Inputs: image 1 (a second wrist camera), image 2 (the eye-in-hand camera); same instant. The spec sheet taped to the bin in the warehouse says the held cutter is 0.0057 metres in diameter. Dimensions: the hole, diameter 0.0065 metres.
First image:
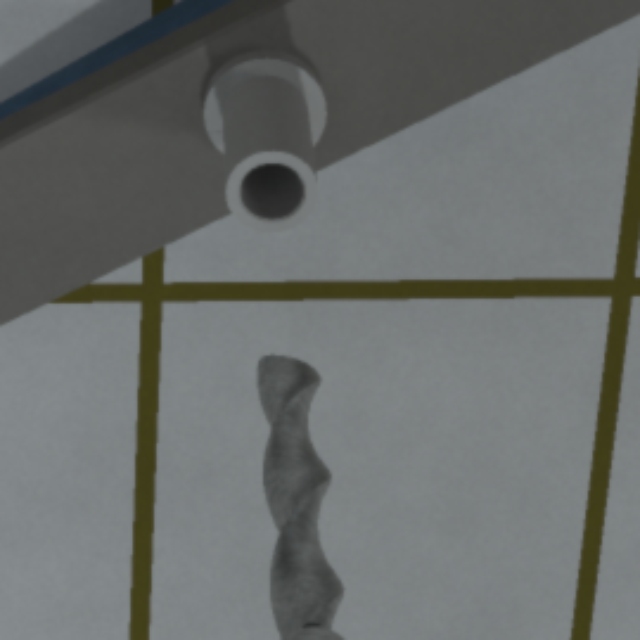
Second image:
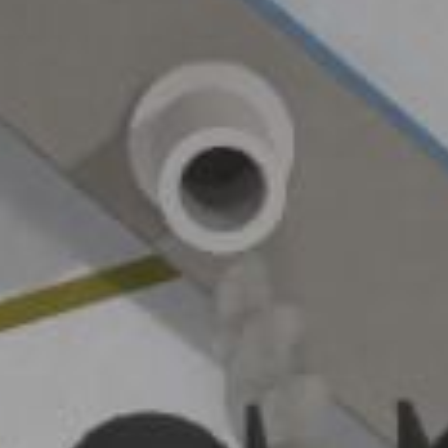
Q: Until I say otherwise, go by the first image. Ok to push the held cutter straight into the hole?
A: Yes. It's lined up and straight, so guide it straight in.
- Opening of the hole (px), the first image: (272, 192)
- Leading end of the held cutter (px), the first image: (288, 369)
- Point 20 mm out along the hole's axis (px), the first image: (280, 293)
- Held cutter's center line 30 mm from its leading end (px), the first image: (306, 586)
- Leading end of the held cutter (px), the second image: (250, 296)
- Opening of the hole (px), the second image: (222, 190)
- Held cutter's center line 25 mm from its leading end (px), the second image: (282, 415)
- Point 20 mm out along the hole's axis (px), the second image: (237, 251)
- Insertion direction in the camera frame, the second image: [0.06, -0.07, 1.00]
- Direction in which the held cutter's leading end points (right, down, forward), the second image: [0.06, -0.07, 1.00]
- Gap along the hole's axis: 32.8 mm
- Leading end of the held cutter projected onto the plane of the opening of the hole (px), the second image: (223, 188)
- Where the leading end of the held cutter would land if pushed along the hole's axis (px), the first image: (273, 193)
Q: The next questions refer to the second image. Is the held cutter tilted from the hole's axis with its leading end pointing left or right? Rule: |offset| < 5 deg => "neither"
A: neither
